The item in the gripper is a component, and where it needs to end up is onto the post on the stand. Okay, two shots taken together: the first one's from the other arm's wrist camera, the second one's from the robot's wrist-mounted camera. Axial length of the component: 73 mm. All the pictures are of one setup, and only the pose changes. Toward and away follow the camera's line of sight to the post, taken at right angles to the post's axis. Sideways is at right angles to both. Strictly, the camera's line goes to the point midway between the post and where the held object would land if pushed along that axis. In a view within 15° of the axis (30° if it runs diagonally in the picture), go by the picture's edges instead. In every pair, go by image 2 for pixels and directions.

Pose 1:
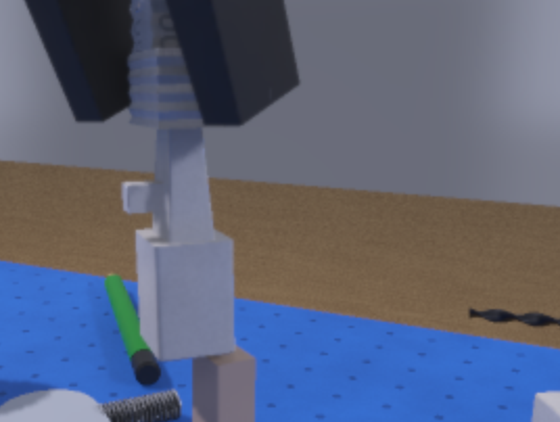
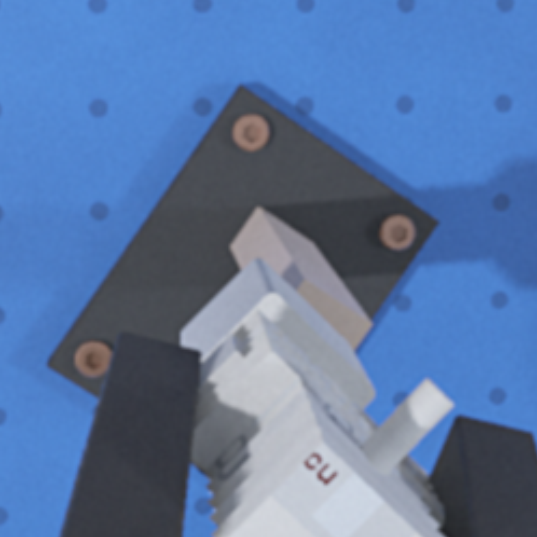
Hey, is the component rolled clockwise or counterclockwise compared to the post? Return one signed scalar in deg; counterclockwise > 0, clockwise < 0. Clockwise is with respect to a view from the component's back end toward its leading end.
-10

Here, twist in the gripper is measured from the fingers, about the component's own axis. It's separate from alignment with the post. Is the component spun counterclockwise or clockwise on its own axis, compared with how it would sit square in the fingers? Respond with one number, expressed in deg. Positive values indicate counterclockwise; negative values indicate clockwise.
-30

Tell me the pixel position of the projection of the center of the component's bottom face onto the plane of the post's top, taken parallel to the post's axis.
(265, 339)

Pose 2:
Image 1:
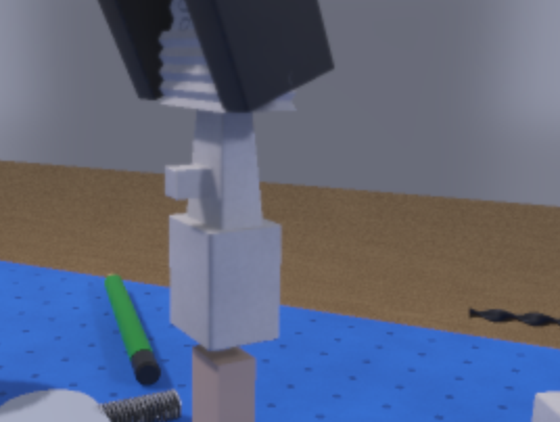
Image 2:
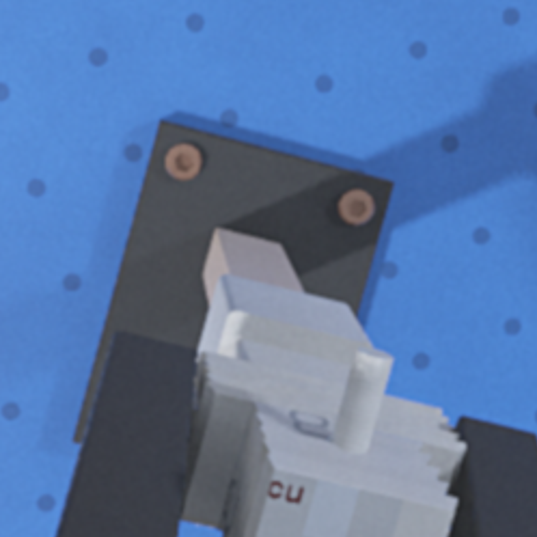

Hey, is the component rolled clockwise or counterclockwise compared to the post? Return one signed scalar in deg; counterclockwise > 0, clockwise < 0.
0

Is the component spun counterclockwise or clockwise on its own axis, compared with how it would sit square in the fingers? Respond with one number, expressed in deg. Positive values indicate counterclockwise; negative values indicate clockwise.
0

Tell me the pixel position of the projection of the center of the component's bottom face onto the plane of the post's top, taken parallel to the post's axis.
(268, 334)

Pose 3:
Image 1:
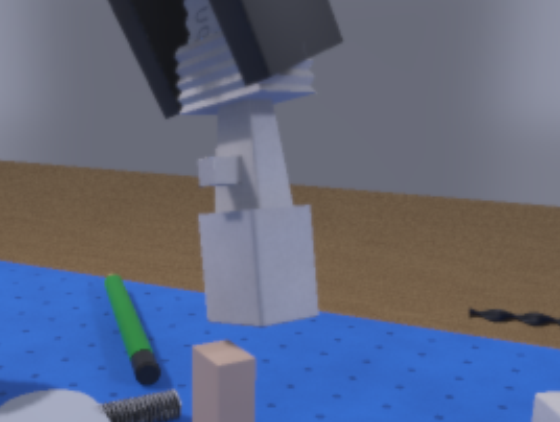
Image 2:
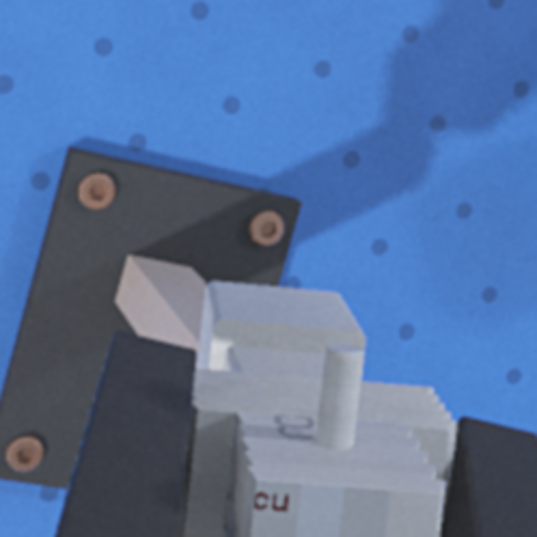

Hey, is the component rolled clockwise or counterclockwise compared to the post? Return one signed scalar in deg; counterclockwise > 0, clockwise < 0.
9

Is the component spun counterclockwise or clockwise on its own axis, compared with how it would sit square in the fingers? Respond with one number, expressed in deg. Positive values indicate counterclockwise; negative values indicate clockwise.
9

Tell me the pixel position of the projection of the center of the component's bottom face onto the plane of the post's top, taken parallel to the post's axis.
(256, 330)
